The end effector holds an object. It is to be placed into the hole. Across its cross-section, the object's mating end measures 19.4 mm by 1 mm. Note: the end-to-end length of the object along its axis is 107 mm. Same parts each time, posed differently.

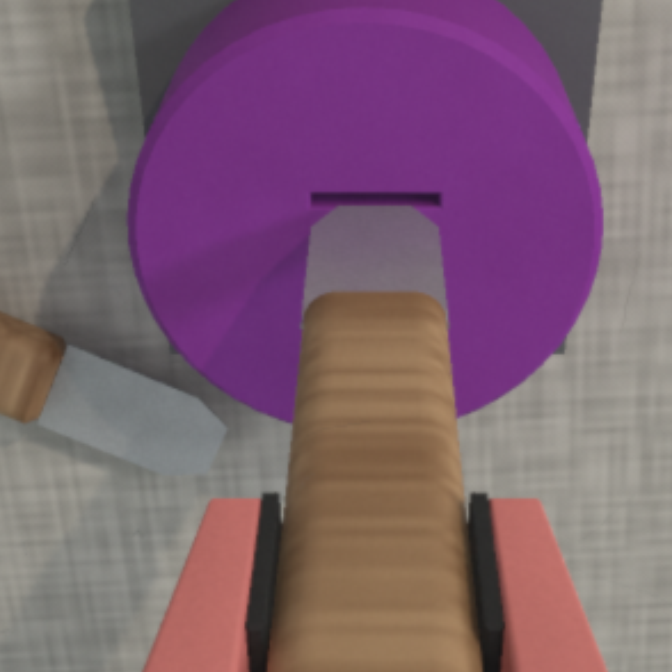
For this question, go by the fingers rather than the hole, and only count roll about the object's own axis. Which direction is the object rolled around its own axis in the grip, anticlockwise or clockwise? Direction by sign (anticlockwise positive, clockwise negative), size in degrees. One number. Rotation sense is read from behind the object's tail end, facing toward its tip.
0
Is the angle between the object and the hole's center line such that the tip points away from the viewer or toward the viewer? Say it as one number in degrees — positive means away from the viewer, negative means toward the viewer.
0
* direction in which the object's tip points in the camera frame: [0.00, -0.54, 0.84]

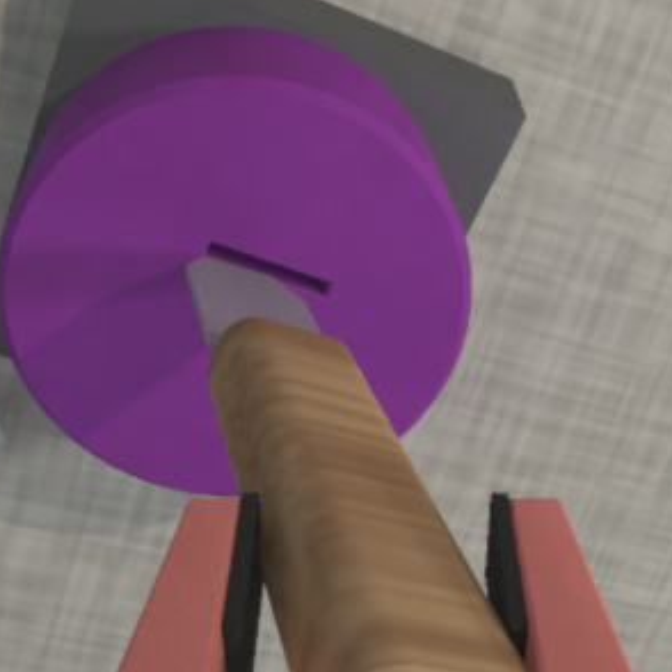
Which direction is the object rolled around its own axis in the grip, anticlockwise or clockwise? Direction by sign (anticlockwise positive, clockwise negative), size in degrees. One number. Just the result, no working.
-24
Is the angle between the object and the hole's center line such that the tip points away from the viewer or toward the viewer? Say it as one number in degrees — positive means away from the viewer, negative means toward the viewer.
4
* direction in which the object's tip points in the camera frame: [-0.25, -0.42, 0.87]

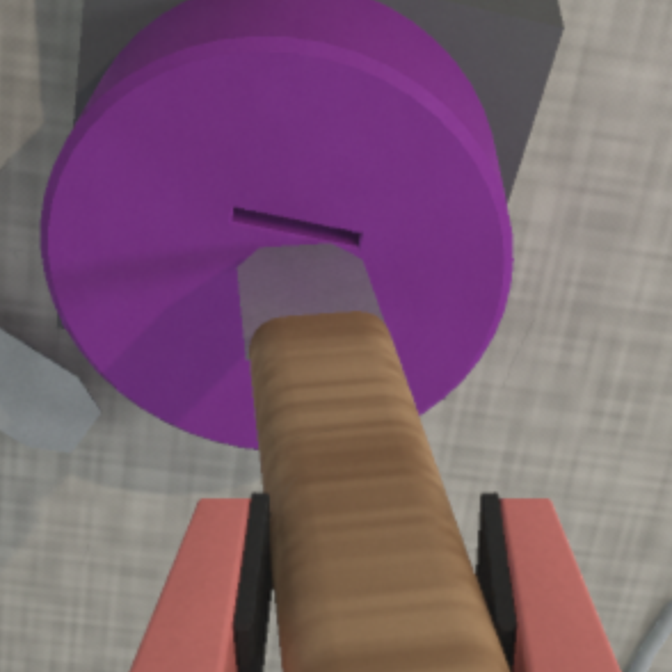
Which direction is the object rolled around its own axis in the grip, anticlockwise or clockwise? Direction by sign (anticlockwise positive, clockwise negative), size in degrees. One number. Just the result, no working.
0
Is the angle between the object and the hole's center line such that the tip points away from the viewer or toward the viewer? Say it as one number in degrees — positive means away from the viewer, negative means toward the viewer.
7
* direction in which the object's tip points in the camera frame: [-0.15, -0.46, 0.88]
